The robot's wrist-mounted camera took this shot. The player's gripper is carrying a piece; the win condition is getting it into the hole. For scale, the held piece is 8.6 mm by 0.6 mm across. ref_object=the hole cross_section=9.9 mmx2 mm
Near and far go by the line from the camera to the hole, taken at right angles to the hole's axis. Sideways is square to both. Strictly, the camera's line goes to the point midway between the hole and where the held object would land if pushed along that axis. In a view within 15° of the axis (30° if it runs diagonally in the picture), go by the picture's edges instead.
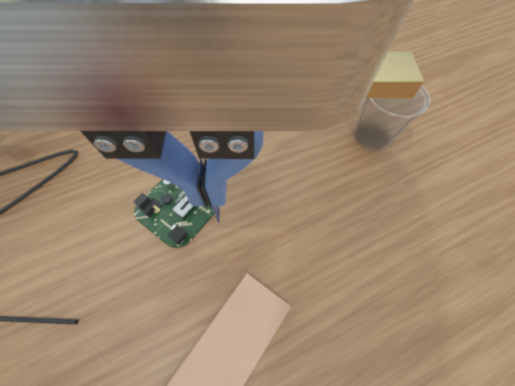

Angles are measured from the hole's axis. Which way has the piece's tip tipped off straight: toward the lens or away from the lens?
Toward the lens, by 2°.

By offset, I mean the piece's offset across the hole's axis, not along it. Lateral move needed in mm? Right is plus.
-15.1 mm

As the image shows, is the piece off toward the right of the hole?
Yes

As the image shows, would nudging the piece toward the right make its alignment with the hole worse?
Yes

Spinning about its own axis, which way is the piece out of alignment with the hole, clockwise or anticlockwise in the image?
It's out anticlockwise.

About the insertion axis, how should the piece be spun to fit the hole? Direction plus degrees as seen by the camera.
CW 37°

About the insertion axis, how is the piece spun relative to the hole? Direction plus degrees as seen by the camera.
CCW 37°

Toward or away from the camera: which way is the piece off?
Toward the camera

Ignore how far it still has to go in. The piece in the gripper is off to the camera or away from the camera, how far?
To the camera, 22.6 mm.

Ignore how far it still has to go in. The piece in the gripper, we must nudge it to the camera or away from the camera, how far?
Away from the camera, 22.6 mm.
